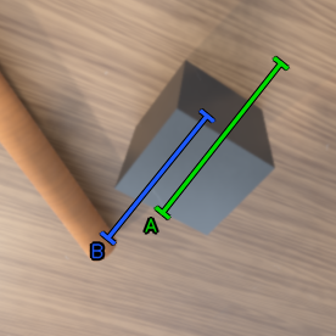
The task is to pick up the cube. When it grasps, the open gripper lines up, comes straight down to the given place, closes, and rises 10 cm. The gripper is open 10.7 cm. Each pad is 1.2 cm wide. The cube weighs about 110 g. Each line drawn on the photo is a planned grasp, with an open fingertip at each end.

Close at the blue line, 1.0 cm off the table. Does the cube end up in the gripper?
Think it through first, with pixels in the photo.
Open fingertips: (108, 238) and (207, 115)
Way in: a finger hits the cube at (194, 155).
Answer: No
